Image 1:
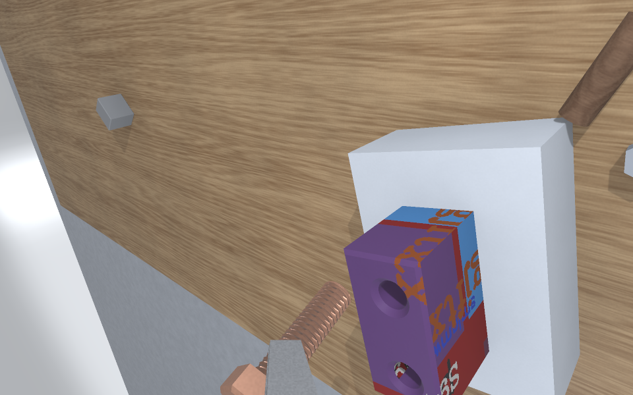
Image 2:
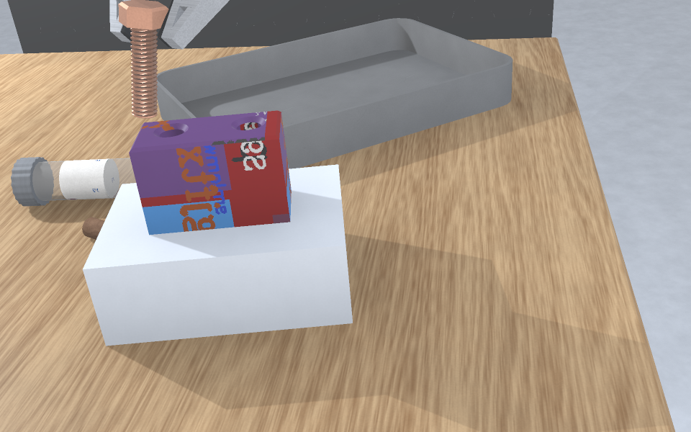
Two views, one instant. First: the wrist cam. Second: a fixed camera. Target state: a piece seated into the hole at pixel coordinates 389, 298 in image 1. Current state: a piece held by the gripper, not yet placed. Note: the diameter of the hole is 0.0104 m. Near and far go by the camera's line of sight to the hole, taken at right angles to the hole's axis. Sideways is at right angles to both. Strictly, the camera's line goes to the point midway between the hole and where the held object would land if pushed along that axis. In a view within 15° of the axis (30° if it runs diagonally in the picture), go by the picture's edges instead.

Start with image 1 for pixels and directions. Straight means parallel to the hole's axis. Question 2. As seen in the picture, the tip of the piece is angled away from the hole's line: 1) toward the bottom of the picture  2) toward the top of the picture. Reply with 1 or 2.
2
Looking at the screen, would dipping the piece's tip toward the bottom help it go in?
Yes
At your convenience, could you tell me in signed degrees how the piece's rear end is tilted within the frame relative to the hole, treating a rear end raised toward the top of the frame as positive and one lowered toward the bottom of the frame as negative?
-10°
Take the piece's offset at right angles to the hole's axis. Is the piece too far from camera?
Yes
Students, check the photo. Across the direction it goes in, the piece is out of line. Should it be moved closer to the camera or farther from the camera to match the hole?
Closer
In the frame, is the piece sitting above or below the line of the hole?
Above
